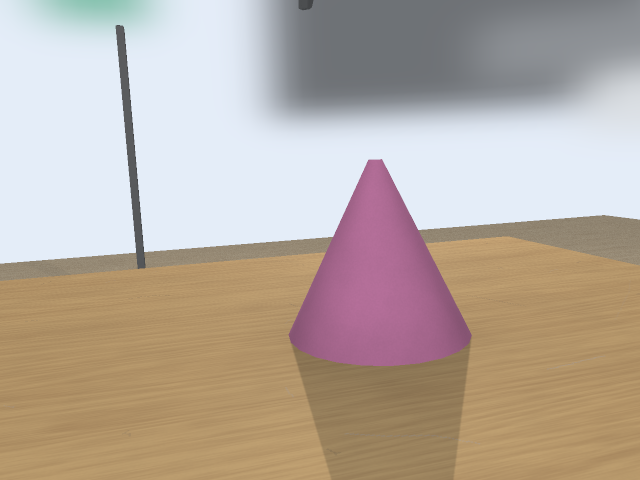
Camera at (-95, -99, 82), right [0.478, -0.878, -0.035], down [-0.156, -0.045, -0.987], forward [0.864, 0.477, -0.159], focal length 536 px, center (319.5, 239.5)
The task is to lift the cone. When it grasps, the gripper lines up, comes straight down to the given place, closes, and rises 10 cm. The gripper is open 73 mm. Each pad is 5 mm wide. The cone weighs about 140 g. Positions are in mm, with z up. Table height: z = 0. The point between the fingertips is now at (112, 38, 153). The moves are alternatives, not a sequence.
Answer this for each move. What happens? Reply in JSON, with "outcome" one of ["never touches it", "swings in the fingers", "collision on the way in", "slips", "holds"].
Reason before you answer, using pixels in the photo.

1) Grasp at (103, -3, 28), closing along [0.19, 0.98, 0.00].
Open fingertips: (285, 271) and (426, 292)
Their height above the table: 28 mm
Way in: clear.
The fingers overlap it by 15 mm from their tips.
They meet a corner or a slope.
That's too steep for friction to hold.
Answer: {"outcome": "slips"}

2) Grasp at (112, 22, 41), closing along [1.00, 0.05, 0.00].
Open fingertips: (263, 260) and (338, 232)
Their height above the table: 41 mm
Way in: clear.
Between the pads: nothing. They close 6 mm to the side of it.
Answer: {"outcome": "never touches it"}
